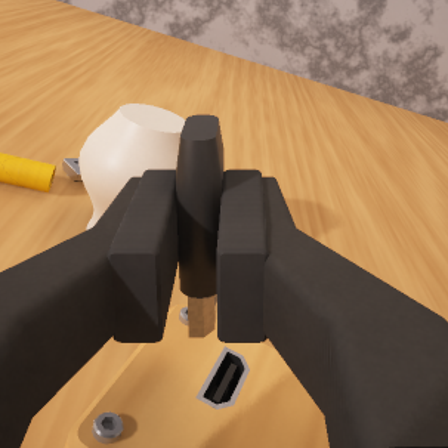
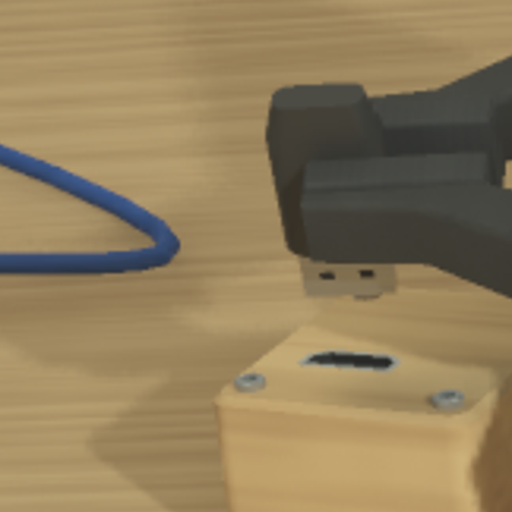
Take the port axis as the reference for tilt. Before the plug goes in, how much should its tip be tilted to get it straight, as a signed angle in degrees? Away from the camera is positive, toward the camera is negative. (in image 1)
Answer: -4°

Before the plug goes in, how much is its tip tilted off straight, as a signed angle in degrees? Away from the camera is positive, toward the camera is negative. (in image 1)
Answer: +4°

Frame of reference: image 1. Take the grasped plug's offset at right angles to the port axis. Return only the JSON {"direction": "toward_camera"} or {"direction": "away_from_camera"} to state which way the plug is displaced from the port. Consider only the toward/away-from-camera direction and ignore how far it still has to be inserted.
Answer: {"direction": "toward_camera"}

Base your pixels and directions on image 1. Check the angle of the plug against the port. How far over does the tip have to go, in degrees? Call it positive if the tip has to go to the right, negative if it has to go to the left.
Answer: -17°

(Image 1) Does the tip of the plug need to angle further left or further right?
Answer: Further left

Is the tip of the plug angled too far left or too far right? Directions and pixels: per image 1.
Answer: Too far right

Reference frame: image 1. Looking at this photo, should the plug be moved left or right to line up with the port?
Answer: It should be moved right.

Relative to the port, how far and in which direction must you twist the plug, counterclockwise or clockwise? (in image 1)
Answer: Twist it 19° clockwise.

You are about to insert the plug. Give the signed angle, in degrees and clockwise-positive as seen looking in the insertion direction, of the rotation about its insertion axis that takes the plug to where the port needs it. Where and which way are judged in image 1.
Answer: +19°
